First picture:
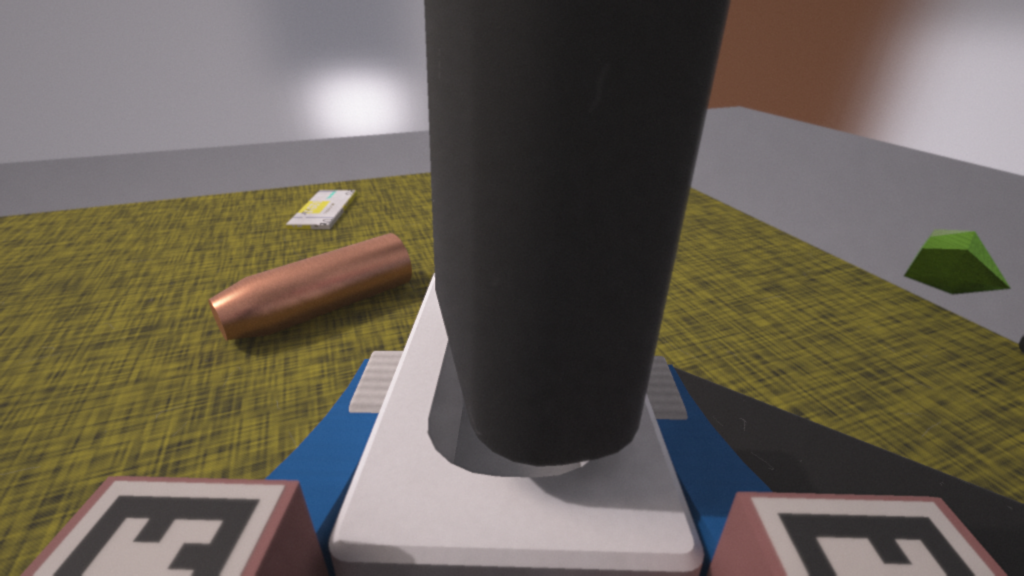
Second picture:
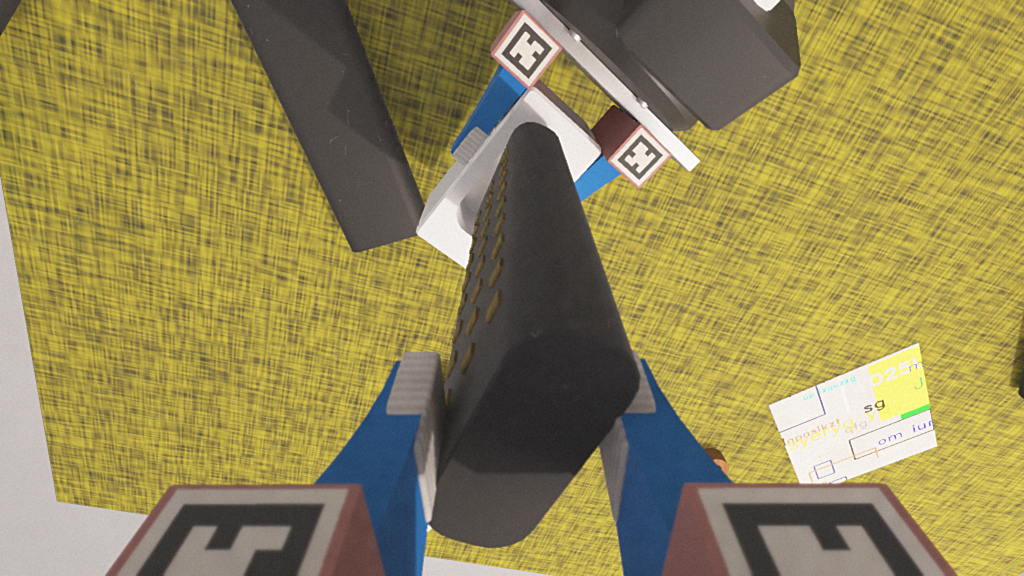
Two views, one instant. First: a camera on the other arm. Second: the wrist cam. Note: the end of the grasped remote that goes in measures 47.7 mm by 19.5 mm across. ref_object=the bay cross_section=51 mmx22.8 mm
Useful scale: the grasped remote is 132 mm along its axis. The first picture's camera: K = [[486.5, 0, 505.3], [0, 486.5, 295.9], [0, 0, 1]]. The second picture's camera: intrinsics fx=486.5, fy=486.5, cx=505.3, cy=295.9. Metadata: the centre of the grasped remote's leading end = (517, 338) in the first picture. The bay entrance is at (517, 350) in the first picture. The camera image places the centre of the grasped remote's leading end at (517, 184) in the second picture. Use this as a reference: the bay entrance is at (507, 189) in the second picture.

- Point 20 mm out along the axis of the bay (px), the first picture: (519, 229)
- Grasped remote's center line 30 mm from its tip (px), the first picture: (529, 117)
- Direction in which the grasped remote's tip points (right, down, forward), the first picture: [-0.03, 0.88, 0.47]
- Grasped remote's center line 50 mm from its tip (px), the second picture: (517, 237)
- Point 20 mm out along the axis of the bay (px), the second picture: (507, 209)
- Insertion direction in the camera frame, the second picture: [0.00, -0.54, 0.84]
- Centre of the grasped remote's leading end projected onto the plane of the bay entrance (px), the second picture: (516, 179)
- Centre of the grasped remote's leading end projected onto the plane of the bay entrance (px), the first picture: (516, 370)

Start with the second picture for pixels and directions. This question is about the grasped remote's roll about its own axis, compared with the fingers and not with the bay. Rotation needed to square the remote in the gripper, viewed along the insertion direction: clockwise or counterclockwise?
Counterclockwise

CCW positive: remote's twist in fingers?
-25°

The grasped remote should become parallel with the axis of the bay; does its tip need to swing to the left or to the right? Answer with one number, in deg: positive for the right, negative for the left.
-1

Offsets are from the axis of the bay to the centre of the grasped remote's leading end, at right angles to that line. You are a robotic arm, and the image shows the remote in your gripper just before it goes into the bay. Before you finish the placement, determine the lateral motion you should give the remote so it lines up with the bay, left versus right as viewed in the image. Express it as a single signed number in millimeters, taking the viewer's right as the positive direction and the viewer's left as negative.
-3.6 mm

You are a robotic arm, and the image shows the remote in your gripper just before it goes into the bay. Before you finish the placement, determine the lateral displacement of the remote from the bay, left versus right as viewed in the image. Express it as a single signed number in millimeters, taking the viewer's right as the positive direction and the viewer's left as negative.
+3.6 mm

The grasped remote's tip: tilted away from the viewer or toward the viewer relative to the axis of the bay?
Away

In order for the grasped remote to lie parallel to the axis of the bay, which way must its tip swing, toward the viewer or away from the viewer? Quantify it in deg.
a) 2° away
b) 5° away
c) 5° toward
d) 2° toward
d

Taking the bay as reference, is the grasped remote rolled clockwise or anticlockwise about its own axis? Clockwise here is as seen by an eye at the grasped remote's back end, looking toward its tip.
Anticlockwise

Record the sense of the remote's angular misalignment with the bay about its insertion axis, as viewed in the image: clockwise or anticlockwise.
anticlockwise

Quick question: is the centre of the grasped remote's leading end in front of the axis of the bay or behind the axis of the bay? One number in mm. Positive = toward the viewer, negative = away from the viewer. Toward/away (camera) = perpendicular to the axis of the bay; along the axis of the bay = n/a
4.0

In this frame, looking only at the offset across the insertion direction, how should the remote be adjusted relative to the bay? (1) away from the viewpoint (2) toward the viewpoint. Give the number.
1
